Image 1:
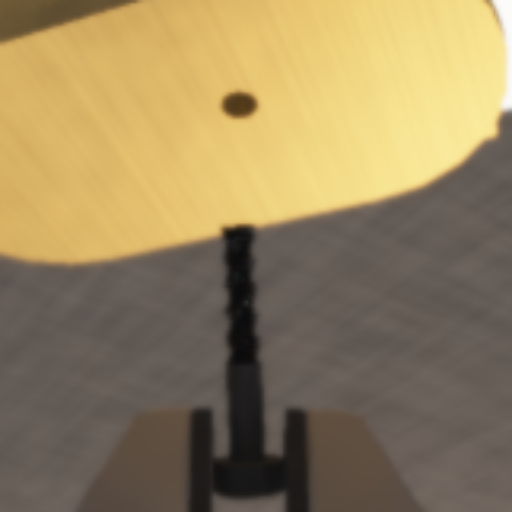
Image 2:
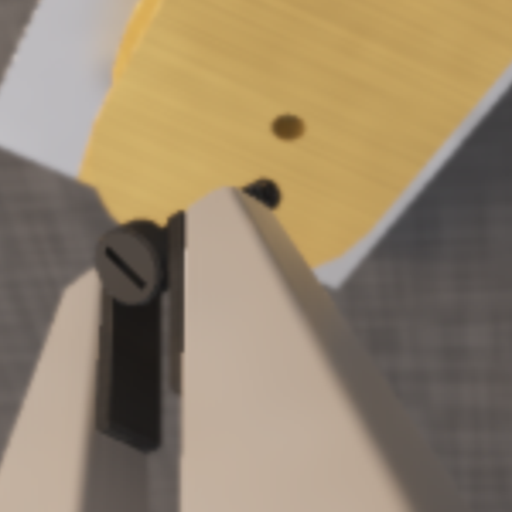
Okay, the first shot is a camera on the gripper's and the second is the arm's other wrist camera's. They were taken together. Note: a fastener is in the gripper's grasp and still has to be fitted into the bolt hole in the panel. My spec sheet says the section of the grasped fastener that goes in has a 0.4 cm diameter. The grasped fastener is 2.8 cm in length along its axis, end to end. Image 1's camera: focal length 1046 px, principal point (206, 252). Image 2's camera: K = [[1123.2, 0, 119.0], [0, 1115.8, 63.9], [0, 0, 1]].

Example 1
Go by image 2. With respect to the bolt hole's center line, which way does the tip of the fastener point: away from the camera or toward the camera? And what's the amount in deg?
Away, 24°
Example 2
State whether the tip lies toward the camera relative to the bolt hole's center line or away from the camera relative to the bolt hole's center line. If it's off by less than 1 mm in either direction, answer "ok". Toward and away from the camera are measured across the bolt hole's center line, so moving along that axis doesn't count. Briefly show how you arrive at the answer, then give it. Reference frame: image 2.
Image 2: tip at (266, 194), bolt hole at (288, 127)
Image 1: tip at (237, 225), bolt hole at (239, 105)
Let g be the gap along the axis, d the offset away from image 2's camera, and s the offset to the right in image 2
s ≈ -1.9 mm
In image 2 it looks 7.8 mm out along the axis: 0.63 g + 0.78 d + 0.01 s = 7.8
In image 1 it looks 12.5 mm out along the axis: 0.72 g - 0.49 d - 0.5 s = 12.5
Solving: g = 14.8 mm, d = -1.9 mm
So: Toward
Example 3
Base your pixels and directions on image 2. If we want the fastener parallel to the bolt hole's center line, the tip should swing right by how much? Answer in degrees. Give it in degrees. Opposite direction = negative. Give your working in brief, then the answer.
Tip at (266, 194)
20 mm back along its center line: (171, 243)
If it were straight, that would be at (254, 330)
The difference has a component of 88.9 px left
At about 10.16 px/mm, that's 88.9 / 10.16 = 8.8 mm
Its back end leans asin(8.8 / 20) = 26° that way, so its tip points right
So: -26
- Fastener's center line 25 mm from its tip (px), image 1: (248, 464)
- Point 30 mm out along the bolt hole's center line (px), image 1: (237, 334)
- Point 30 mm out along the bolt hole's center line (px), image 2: (275, 309)
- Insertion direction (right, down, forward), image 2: [0.16, -0.58, 0.80]
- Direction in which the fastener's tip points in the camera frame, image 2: [0.57, -0.15, 0.80]
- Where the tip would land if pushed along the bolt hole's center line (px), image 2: (273, 113)
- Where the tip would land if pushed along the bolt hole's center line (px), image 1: (238, 122)
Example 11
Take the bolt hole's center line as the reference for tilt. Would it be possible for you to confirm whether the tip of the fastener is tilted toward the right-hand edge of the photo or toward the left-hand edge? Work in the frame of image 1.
It is tilted toward the left-hand edge.
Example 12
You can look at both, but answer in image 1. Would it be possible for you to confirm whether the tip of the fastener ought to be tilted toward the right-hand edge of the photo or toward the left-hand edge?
It ought to be tilted toward the right-hand edge.
